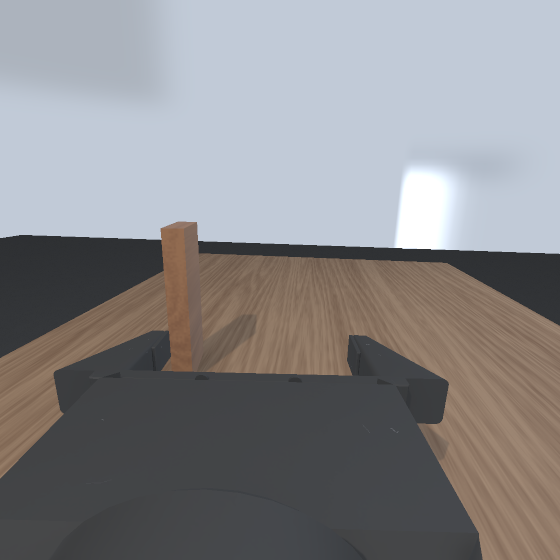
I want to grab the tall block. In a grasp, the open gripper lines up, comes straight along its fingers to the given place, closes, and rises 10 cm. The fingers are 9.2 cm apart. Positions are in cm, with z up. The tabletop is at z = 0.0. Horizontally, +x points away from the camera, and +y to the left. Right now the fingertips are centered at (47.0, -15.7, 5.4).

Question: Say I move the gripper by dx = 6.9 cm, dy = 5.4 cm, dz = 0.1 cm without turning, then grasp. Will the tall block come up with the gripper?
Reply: Yes.

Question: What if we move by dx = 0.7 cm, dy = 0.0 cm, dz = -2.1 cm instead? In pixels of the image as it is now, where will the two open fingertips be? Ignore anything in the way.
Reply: (176, 372) and (342, 376)

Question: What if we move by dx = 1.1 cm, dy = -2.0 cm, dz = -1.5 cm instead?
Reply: (214, 359) and (377, 363)

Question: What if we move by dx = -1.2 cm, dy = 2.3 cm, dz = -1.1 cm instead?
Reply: (116, 373) and (303, 378)

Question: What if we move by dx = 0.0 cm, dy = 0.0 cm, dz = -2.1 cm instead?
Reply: (173, 379) and (344, 383)
